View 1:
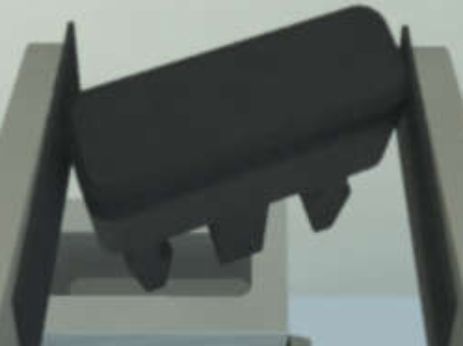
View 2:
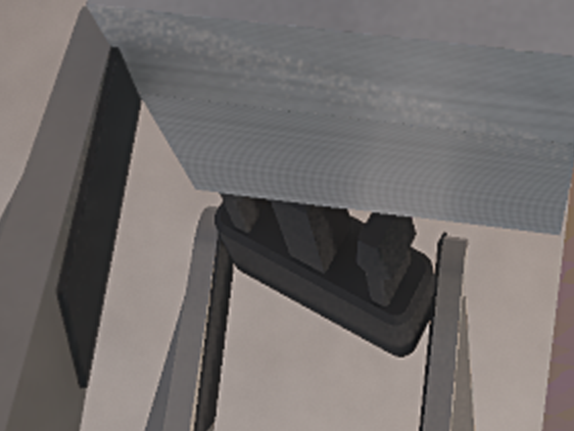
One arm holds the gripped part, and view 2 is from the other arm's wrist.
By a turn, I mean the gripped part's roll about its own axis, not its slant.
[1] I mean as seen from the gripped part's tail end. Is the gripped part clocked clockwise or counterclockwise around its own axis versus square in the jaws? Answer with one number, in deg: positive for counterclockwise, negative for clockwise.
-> 20
